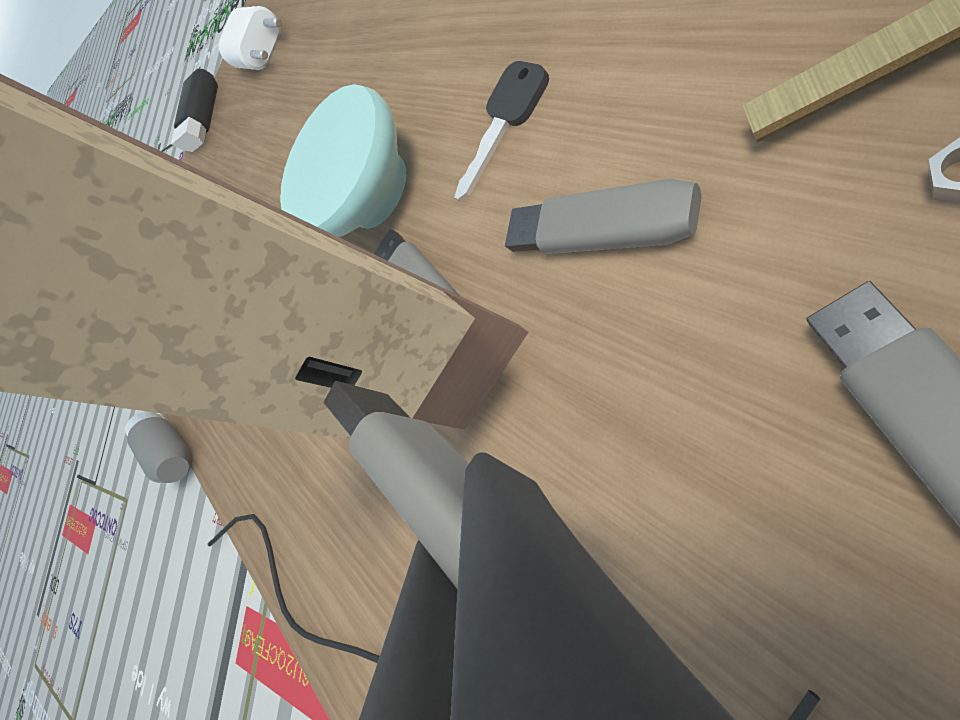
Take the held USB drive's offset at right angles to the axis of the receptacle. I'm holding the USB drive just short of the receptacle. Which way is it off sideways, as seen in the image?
Right.

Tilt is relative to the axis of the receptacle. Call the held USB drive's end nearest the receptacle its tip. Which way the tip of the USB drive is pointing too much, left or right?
It points too much to the left.

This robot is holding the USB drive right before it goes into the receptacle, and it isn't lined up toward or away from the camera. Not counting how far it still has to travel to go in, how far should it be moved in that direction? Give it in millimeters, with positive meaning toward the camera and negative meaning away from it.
-0.7 mm

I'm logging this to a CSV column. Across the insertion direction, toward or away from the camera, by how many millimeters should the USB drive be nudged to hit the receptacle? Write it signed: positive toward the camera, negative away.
-0.7

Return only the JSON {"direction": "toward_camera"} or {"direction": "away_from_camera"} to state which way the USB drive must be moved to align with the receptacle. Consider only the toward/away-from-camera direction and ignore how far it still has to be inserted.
{"direction": "away_from_camera"}

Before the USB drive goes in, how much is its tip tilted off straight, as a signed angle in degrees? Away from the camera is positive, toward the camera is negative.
+2°
